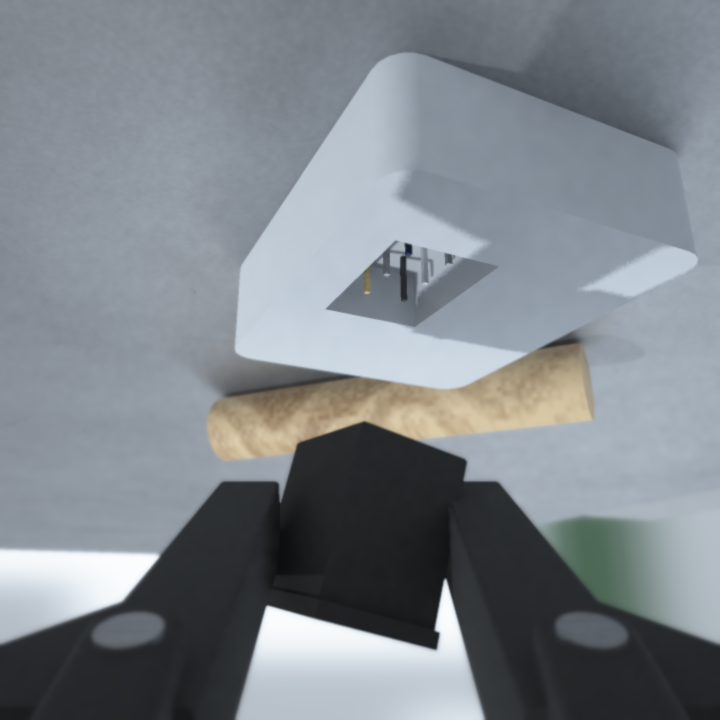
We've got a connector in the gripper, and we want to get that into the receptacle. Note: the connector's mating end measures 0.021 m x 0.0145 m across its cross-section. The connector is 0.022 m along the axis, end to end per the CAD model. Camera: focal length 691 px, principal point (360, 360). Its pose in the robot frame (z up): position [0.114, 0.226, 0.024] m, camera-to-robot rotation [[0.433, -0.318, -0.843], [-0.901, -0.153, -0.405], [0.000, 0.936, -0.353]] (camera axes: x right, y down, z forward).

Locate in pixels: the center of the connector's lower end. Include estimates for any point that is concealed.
(376, 449)
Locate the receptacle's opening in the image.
(406, 289)
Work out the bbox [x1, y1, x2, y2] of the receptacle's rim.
[324, 240, 499, 327]
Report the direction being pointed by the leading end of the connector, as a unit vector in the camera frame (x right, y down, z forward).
[0.24, -0.91, 0.35]
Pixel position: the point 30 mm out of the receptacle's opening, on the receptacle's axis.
(412, 514)
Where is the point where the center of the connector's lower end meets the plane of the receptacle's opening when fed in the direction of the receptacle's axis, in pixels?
(375, 302)
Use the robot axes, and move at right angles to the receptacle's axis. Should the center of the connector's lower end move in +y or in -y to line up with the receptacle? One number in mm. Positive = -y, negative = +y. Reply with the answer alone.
2.0
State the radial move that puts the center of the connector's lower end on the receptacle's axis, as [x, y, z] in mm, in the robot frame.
[5.4, -2.0, 0.0]
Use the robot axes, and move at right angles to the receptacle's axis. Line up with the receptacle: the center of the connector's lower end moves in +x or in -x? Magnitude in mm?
5.4 mm +x
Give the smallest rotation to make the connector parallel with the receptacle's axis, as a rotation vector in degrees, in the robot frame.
[12, 6, 0]
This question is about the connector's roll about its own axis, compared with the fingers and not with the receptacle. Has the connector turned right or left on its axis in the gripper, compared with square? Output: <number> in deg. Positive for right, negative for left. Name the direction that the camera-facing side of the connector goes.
26
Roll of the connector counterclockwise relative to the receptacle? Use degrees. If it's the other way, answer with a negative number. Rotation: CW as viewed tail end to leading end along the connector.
-1
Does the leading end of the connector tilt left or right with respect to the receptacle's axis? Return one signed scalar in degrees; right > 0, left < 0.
14
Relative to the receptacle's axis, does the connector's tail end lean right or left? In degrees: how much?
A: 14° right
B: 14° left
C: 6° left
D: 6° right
B
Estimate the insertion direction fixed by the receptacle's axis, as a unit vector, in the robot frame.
[0.00, 0.00, -1.00]
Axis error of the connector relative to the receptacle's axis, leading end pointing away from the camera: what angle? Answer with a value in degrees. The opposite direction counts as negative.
1
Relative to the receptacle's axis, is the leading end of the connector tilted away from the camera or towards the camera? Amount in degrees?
1° away
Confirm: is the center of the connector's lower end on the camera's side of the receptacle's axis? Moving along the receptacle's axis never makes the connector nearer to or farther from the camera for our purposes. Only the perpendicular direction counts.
No
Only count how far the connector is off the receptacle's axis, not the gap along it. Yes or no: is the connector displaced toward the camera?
No
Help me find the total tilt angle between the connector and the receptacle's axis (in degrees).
14
